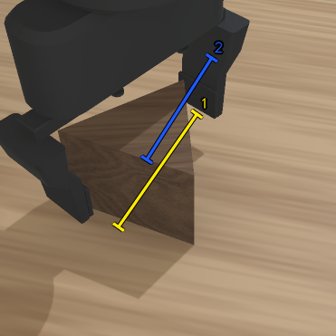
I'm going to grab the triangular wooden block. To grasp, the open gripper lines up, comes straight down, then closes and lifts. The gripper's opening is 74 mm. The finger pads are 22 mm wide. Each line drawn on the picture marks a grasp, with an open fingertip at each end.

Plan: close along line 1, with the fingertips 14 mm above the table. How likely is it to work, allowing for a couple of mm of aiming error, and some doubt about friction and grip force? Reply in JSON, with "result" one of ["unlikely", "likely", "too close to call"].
{"result": "likely"}
